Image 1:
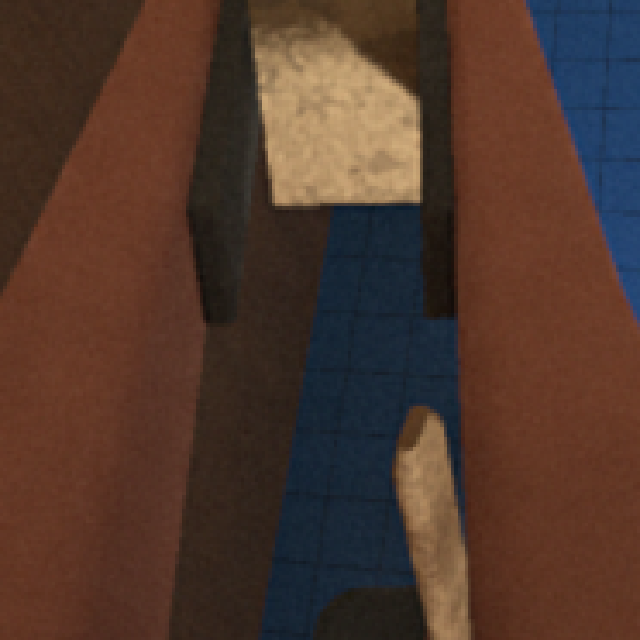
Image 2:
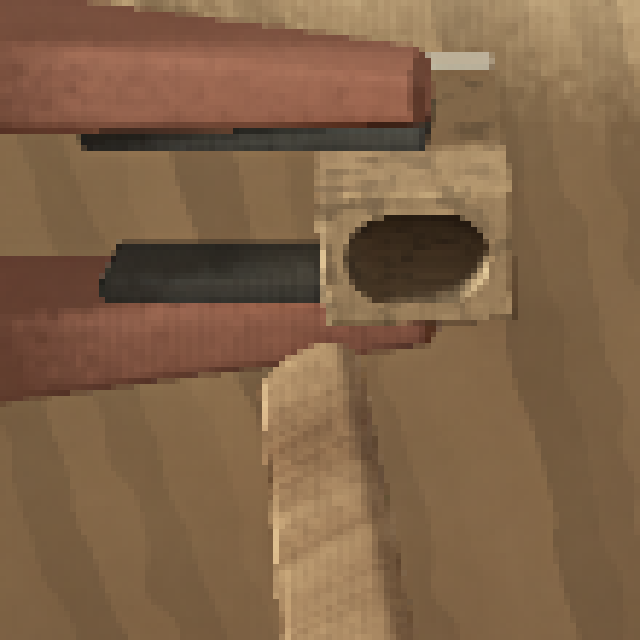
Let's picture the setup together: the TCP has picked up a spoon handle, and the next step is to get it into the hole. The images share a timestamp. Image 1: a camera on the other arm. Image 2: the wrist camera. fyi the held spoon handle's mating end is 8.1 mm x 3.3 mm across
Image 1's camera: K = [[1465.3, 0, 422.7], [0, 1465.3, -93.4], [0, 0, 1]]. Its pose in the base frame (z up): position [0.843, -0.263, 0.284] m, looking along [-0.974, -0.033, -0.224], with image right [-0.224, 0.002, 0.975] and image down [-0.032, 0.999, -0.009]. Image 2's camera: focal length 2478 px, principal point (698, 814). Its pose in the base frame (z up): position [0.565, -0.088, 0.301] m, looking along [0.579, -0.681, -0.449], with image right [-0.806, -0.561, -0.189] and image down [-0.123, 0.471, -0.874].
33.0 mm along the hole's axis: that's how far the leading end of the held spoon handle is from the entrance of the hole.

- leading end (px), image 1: (413, 427)
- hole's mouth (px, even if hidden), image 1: (351, 129)
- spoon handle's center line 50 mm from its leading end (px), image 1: (454, 632)
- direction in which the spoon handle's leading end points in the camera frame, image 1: [-0.09, -0.73, -0.68]
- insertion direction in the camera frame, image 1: [-0.02, -0.78, -0.63]
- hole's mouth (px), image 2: (417, 259)
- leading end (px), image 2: (308, 362)
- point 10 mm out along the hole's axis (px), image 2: (420, 301)
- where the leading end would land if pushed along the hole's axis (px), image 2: (313, 214)
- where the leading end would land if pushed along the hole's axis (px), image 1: (403, 207)
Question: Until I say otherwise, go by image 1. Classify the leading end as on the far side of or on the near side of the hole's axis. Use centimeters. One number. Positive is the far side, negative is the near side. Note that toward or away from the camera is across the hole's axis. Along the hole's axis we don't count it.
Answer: -0.91
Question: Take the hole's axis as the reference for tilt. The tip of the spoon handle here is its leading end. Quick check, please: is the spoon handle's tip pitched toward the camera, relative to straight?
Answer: Yes
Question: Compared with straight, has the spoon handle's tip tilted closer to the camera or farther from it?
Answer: Closer to the camera.
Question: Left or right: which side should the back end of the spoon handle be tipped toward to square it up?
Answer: Left
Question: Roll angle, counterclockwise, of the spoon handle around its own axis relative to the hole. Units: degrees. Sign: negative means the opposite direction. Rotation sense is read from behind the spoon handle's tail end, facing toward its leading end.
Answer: 21.8
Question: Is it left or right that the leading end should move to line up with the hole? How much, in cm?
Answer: left, 0.40 cm
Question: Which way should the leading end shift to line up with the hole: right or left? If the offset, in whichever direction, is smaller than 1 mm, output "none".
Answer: left
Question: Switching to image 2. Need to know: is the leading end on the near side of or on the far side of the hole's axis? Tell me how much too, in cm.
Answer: near side, 0.40 cm
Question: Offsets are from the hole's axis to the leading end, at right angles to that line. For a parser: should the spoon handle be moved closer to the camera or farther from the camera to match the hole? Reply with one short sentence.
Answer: It should be moved farther from the camera.
